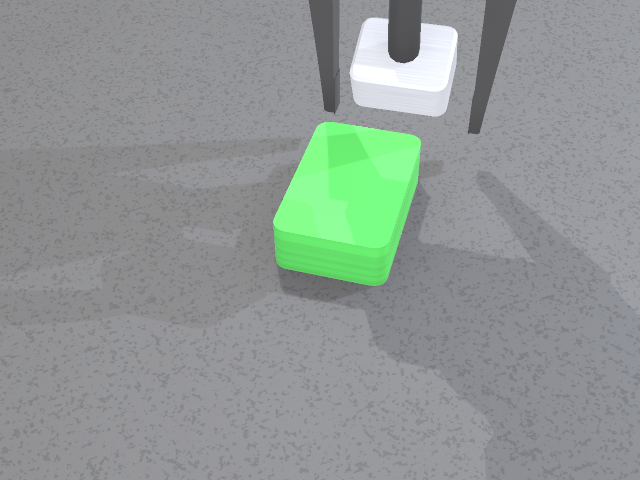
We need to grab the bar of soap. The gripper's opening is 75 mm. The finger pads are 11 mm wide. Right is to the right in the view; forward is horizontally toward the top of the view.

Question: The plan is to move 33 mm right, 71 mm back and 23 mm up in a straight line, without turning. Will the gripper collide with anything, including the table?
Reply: No.
